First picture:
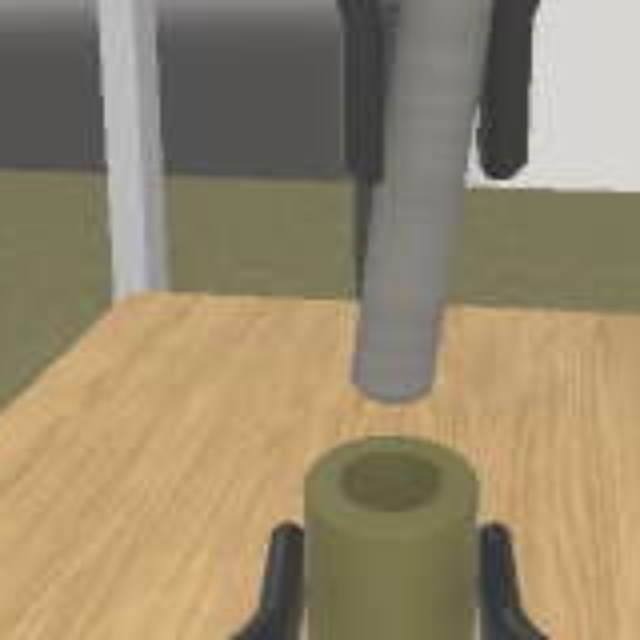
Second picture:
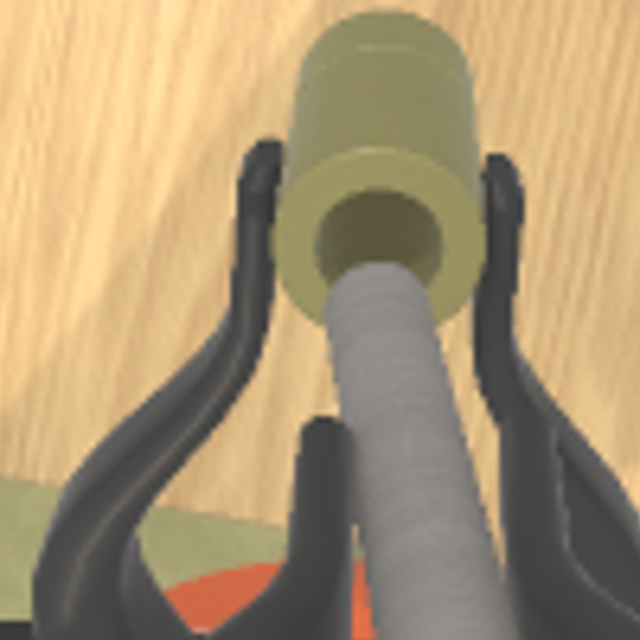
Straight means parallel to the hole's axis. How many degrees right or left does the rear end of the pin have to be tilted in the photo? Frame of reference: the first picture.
7° left.
